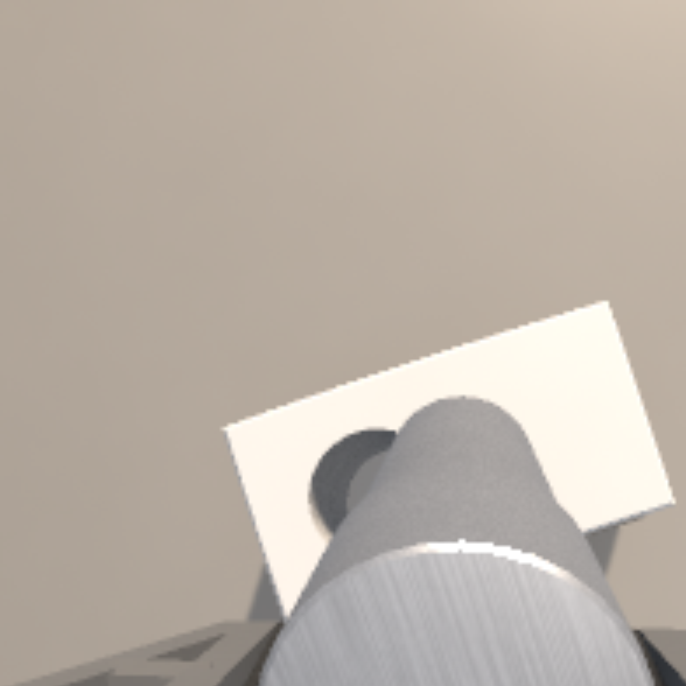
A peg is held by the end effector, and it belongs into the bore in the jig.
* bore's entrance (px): (376, 497)
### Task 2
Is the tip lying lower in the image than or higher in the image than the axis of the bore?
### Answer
higher
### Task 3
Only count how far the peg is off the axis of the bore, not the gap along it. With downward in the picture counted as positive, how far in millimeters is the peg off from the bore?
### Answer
-5 mm
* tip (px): (461, 469)
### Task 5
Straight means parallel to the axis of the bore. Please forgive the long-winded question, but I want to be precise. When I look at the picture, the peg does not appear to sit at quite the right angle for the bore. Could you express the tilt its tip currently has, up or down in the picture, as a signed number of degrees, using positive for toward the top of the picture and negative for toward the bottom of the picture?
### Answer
+12°
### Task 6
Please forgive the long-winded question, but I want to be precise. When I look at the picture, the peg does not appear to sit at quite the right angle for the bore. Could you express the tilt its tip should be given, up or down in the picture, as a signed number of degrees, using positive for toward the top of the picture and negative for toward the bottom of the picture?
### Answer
-12°
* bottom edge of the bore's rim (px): (376, 565)
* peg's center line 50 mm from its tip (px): (460, 525)
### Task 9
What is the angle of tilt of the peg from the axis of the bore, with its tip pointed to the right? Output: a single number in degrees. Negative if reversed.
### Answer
-1
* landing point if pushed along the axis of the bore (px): (463, 472)
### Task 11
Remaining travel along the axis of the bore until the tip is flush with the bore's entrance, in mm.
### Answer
Can't tell exactly from nearly end-on: about 8 to 30 mm. A side view would settle it.
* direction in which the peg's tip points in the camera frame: [0.00, -0.27, 0.96]
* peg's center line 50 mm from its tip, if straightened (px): (453, 451)
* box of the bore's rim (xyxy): [308, 428, 444, 565]
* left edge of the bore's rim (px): (308, 497)
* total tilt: 12°
